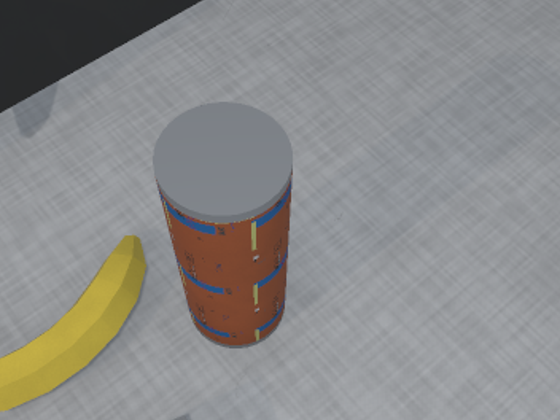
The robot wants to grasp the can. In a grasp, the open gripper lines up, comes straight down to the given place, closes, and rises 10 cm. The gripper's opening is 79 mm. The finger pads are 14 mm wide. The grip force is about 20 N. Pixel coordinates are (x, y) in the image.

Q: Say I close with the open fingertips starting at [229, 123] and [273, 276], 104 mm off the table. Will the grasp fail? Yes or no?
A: No
